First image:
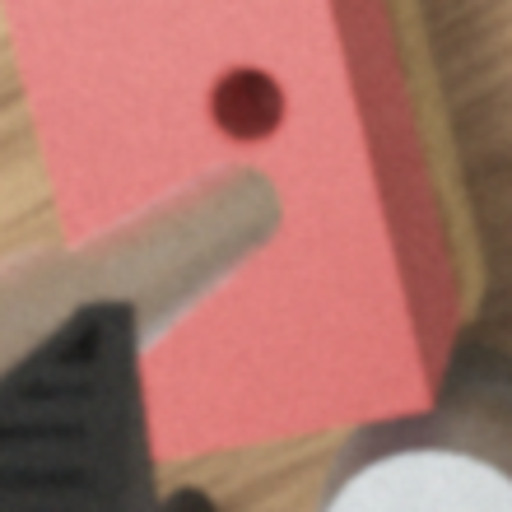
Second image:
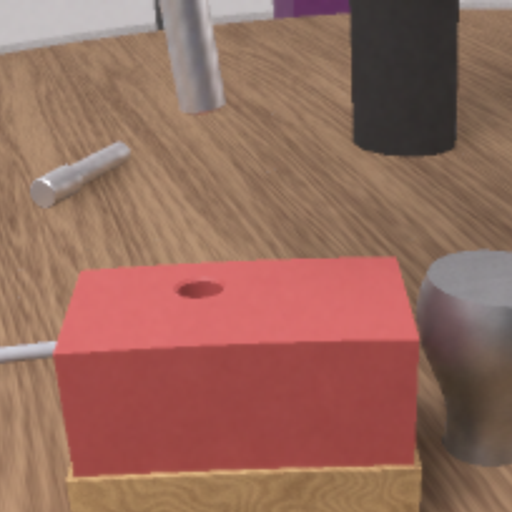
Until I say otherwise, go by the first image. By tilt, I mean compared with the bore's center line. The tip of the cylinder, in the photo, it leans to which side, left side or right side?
right

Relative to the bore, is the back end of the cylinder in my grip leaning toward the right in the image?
No

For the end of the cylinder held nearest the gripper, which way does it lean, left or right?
left

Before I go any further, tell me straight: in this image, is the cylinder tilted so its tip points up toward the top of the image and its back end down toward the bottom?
No

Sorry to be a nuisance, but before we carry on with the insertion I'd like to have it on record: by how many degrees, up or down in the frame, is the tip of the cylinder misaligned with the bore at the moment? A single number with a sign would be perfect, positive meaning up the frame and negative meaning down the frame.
-5°

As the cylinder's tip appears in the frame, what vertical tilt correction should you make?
Tip tilted up

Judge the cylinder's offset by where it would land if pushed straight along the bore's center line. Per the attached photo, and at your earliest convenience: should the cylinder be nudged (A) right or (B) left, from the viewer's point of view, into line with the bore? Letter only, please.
B

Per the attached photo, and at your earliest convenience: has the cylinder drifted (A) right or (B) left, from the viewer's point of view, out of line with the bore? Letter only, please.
A

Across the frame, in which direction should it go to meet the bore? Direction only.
left
